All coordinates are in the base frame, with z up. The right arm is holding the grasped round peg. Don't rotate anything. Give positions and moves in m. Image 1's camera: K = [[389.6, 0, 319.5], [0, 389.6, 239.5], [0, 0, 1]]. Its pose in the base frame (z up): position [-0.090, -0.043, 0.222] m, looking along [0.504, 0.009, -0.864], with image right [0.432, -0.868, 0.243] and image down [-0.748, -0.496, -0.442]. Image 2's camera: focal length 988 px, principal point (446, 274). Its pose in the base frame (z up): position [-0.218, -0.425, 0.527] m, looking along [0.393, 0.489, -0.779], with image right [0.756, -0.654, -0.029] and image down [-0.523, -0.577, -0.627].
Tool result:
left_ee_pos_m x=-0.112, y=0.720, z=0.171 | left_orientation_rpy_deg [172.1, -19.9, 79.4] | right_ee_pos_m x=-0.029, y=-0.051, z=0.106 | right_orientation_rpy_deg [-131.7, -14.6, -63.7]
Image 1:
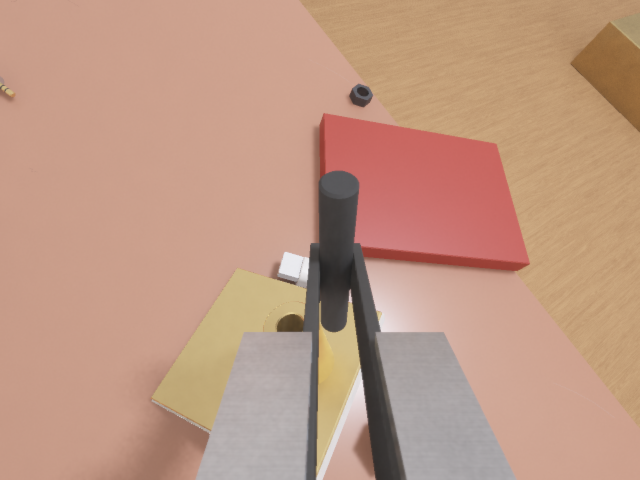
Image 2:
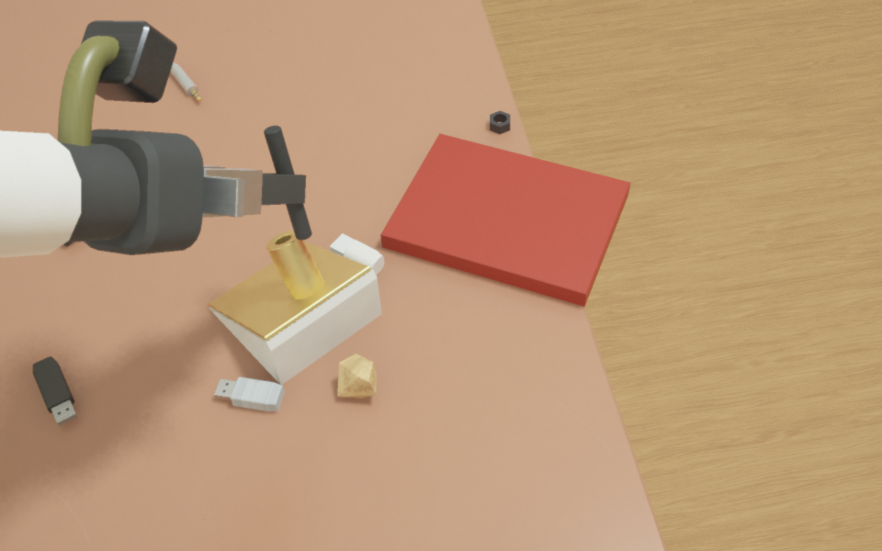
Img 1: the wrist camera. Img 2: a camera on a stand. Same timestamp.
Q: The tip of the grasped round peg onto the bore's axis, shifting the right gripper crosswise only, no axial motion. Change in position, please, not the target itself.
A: x=-0.008, y=0.014, z=-0.008

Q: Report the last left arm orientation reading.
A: [172.1, -19.9, 79.4]

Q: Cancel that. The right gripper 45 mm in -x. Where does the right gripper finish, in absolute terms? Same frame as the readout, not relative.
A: x=-0.074, y=-0.051, z=0.106
